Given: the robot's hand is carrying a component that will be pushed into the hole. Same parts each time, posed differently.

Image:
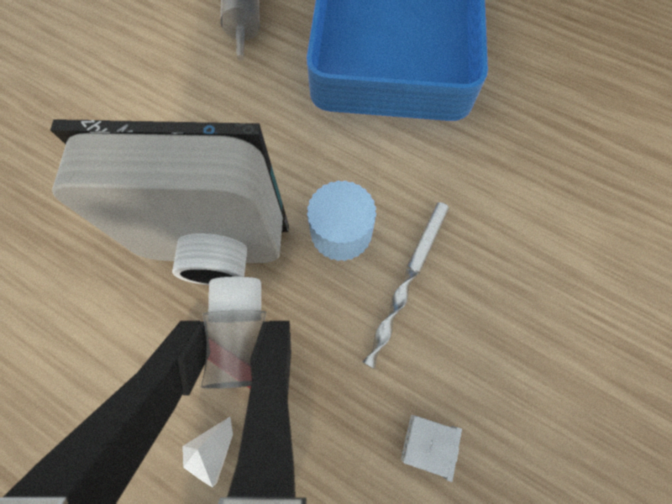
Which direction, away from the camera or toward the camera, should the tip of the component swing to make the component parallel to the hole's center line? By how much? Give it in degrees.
away, 6°

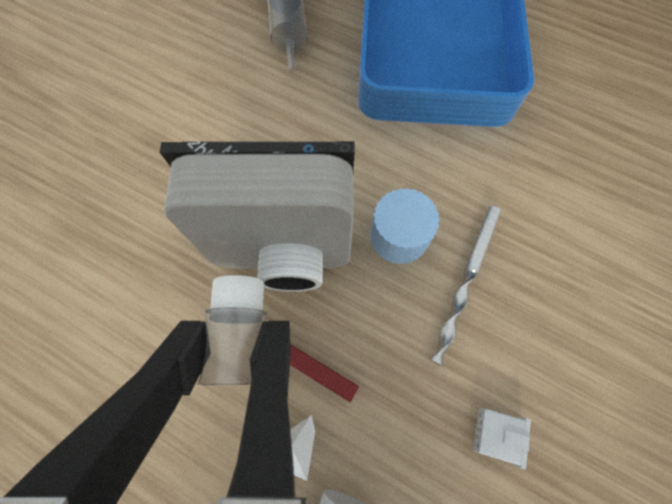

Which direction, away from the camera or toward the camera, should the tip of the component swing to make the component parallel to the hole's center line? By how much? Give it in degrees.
away, 2°

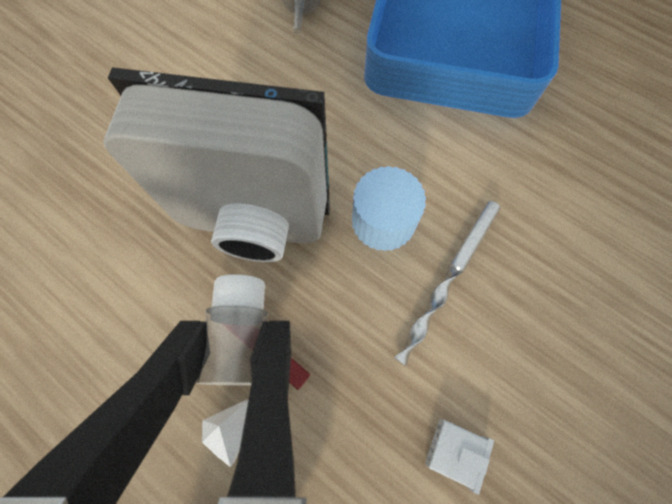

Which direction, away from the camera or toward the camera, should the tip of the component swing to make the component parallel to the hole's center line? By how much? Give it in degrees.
toward, 4°

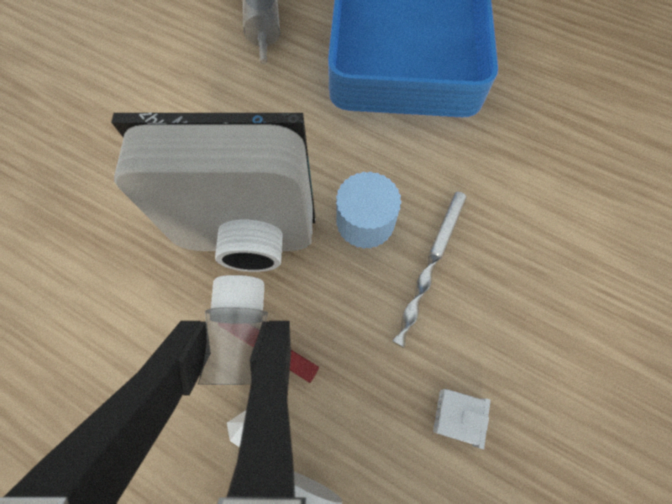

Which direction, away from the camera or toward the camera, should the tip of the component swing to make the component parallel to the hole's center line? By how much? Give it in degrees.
away, 4°

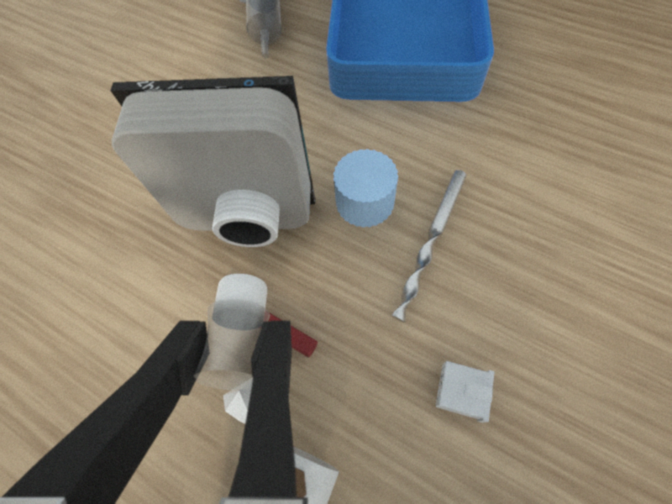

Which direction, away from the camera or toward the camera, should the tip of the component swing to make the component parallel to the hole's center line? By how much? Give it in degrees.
toward, 8°
